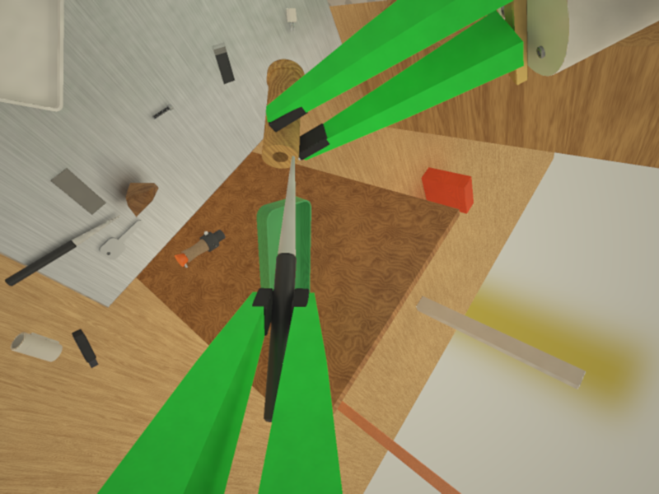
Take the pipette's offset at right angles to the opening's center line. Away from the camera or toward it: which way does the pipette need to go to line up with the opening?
away
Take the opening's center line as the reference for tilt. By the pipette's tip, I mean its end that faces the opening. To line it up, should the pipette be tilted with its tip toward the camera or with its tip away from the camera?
Tilt it 3° with its tip away from the camera.
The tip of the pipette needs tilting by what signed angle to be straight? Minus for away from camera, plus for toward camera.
-3°
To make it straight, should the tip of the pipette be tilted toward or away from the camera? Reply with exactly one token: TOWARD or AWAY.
AWAY
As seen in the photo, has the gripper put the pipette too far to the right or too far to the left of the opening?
It has put it too far to the right.
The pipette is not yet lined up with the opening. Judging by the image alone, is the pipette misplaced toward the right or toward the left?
Toward the right
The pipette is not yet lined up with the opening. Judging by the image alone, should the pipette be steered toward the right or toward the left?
Toward the left
